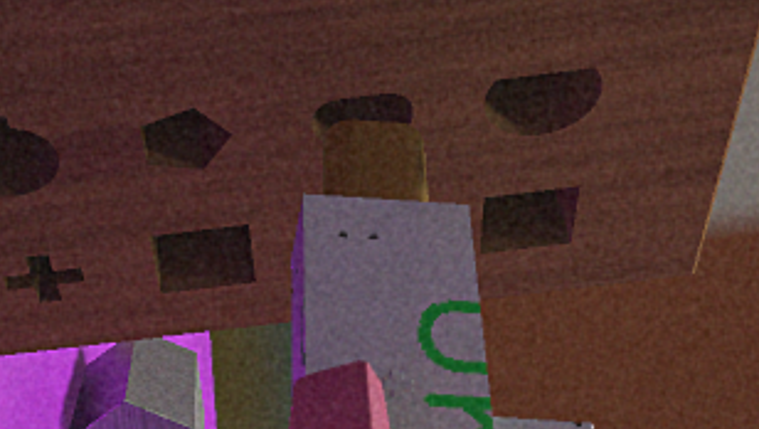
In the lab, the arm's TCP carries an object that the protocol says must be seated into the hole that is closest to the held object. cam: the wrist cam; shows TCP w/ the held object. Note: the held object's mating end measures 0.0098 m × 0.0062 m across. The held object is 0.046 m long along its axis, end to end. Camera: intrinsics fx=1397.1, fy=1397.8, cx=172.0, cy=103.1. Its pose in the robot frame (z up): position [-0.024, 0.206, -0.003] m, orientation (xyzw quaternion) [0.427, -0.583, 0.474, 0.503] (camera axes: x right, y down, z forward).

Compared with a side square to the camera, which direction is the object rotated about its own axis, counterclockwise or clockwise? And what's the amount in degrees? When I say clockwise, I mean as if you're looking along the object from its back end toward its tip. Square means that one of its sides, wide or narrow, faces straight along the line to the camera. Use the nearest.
Clockwise, 11 deg
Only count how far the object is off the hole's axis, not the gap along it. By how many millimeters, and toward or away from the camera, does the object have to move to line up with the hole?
4.0 mm away from the camera.
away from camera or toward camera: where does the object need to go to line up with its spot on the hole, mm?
away from camera, 4.0 mm
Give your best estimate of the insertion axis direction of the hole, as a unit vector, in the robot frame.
[0.60, -0.80, 0.00]
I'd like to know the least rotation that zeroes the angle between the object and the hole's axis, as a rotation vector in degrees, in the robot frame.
[5, 4, -1]
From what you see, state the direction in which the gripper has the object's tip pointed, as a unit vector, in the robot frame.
[0.61, -0.79, 0.11]
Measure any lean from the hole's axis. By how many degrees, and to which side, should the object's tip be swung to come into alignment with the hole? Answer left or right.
7 degrees, left
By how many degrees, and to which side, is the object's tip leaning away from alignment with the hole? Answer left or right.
7 degrees, right
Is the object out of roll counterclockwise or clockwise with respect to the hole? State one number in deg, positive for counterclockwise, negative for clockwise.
-9
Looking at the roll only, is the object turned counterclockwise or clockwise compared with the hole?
Clockwise
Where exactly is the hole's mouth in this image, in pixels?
(362, 119)
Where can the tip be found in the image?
(372, 140)
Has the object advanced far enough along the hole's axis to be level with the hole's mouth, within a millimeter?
No
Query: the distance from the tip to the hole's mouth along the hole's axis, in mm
6.5 mm
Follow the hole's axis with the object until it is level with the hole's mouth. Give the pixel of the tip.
(362, 92)
